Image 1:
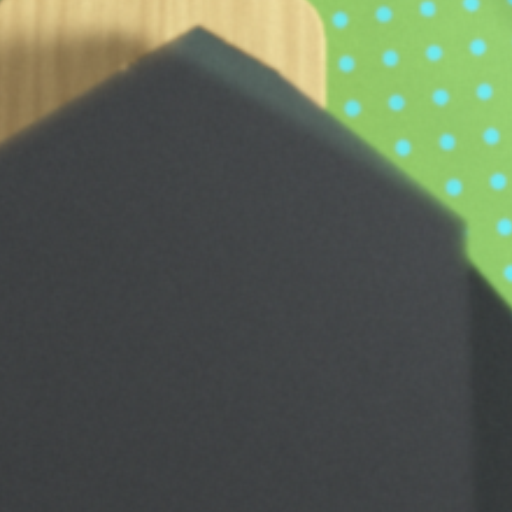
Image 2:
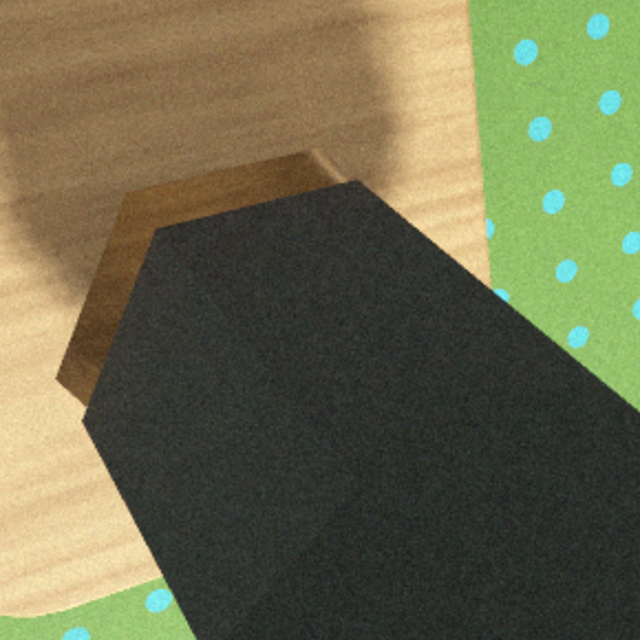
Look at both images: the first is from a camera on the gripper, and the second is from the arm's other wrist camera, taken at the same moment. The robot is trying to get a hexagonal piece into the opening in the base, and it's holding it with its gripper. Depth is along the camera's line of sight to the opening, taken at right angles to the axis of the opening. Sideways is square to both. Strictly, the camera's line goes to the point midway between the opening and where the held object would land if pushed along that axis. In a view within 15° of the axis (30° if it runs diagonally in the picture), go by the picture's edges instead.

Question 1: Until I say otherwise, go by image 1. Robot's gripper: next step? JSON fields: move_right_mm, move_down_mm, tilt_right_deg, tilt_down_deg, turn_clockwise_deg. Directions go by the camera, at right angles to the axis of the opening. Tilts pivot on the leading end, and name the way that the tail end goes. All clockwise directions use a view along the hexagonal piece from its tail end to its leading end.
{"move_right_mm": 0.0, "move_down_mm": 0.0, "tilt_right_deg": 0, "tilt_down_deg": 0, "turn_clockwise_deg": 0}
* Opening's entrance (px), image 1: [198, 119]
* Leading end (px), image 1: [197, 125]
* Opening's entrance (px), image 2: [251, 324]
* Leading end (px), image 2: [283, 361]
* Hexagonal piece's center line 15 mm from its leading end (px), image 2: [340, 431]
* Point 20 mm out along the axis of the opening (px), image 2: [322, 409]
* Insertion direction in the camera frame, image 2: [-0.50, -0.35, 0.80]
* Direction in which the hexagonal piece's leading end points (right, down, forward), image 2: [-0.50, -0.35, 0.79]
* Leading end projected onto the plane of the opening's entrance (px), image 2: [252, 324]
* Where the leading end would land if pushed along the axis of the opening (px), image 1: [198, 119]
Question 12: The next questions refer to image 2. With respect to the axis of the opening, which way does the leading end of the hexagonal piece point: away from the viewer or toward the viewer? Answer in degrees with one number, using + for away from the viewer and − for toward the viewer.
0
